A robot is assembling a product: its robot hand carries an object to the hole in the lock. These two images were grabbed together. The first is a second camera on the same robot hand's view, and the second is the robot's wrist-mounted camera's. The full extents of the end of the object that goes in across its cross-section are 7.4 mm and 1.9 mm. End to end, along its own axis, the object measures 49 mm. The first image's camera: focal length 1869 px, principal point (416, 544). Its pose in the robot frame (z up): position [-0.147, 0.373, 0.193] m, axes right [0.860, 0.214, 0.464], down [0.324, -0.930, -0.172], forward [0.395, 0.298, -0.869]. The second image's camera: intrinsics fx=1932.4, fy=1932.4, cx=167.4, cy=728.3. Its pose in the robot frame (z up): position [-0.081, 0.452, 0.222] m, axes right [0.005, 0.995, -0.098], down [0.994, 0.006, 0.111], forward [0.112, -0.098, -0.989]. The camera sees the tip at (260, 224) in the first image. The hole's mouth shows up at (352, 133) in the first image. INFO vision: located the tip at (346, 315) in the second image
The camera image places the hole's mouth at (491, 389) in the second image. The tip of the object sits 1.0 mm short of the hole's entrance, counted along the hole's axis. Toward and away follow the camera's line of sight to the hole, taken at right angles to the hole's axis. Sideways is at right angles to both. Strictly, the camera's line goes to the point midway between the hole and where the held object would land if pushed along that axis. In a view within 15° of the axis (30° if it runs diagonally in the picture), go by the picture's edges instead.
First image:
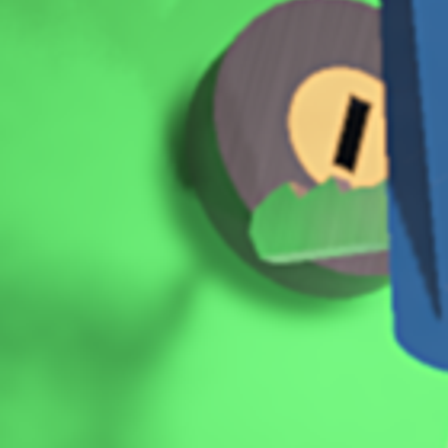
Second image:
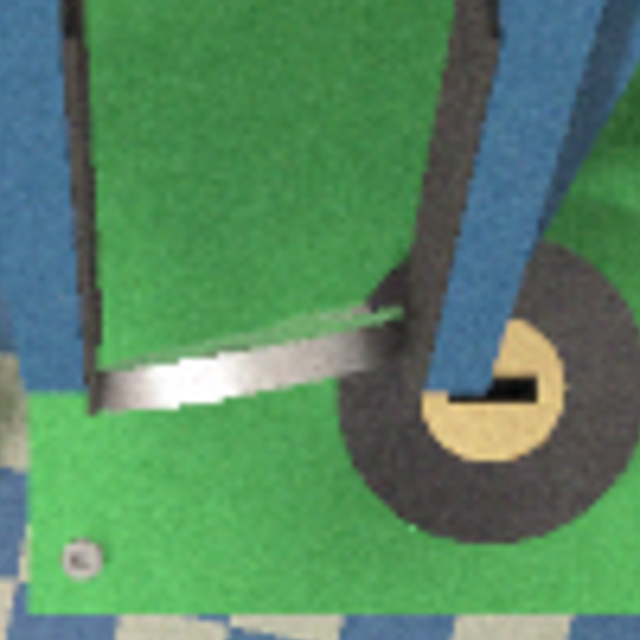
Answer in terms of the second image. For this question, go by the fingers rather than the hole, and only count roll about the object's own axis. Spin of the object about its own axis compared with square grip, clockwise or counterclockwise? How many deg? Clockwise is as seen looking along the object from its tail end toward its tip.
counterclockwise, 11°
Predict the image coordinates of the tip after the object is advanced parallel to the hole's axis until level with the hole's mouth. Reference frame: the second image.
(346, 316)
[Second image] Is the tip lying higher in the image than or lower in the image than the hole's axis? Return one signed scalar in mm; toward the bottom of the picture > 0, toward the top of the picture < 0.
-6.8
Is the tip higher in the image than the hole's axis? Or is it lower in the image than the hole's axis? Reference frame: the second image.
higher
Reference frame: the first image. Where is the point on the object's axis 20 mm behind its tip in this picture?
(376, 205)
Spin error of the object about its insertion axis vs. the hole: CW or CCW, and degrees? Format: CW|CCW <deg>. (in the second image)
CCW 9
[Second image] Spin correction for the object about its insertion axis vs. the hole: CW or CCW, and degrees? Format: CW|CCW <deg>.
CW 9
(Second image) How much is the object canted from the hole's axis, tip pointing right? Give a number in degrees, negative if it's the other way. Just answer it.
+10
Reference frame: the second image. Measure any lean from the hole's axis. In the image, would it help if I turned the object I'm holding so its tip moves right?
No
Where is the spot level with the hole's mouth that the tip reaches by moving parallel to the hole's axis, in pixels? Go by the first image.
(256, 227)
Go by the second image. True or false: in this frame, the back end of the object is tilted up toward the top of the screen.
False
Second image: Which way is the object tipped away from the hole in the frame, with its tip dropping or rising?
rising
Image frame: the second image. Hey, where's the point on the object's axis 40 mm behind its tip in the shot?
(244, 363)
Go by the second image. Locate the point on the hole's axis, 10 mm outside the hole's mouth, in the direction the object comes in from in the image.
(499, 382)
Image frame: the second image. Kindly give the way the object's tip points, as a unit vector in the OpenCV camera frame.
[0.27, -0.29, 0.92]
